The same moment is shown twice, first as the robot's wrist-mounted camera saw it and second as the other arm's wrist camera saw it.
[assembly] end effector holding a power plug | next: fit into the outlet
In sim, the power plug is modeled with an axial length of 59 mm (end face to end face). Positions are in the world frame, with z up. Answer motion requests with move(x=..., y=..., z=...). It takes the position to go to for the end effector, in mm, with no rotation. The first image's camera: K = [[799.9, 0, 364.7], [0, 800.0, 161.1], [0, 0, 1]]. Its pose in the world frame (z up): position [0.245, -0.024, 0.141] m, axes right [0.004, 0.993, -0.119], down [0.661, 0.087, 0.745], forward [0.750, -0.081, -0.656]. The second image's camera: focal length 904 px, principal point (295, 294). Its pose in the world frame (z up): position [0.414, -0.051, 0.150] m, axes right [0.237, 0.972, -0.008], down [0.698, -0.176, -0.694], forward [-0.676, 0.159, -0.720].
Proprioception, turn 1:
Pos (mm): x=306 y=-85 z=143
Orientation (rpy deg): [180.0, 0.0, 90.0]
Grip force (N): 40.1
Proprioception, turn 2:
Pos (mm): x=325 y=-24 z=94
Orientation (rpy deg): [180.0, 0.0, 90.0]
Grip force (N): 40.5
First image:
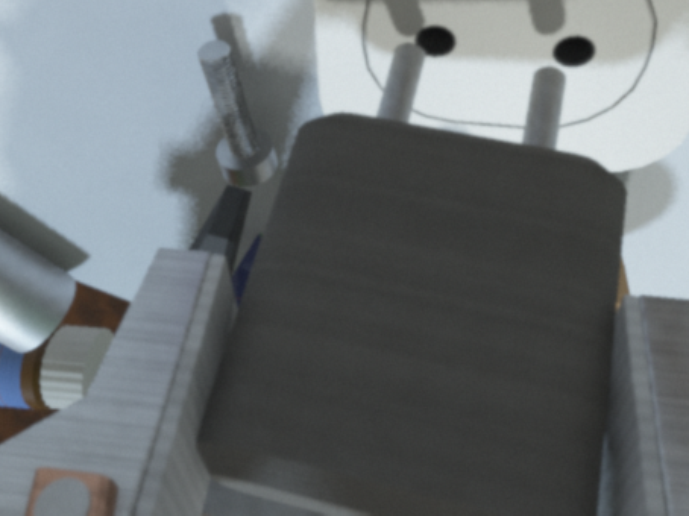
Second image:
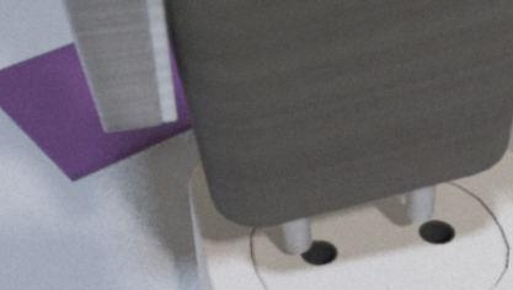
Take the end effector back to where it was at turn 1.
move(x=306, y=-85, z=143)

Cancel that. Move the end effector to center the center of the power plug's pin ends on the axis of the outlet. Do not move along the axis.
move(x=325, y=-21, z=94)

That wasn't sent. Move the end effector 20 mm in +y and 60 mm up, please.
move(x=325, y=-4, z=154)
